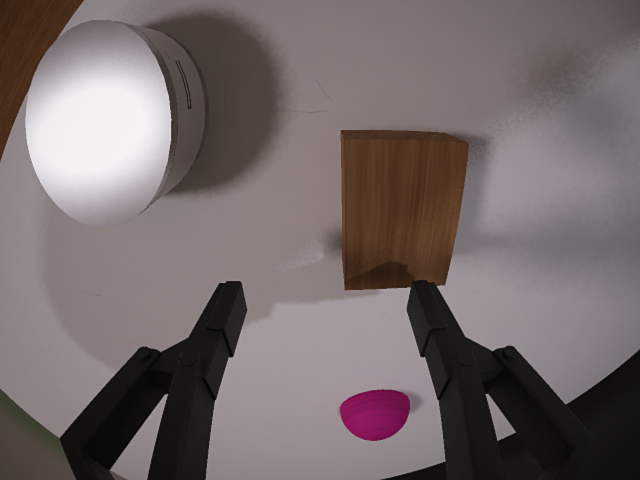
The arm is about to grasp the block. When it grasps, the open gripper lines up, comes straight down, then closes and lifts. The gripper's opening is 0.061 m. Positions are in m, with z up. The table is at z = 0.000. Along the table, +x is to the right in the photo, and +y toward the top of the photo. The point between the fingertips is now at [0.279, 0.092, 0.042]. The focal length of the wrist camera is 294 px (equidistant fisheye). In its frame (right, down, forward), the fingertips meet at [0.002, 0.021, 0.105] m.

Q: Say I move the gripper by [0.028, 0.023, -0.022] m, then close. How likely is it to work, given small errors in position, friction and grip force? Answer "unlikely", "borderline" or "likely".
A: likely

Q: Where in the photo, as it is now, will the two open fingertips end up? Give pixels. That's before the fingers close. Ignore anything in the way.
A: [321, 215] and [467, 216]

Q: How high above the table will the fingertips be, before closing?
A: 0.021 m

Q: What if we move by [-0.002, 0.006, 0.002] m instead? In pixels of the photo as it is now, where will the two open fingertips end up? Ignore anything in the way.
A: [237, 286] and [408, 285]

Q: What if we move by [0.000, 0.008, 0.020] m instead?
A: [226, 317] and [427, 317]

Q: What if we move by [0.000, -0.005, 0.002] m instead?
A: [245, 309] and [407, 308]
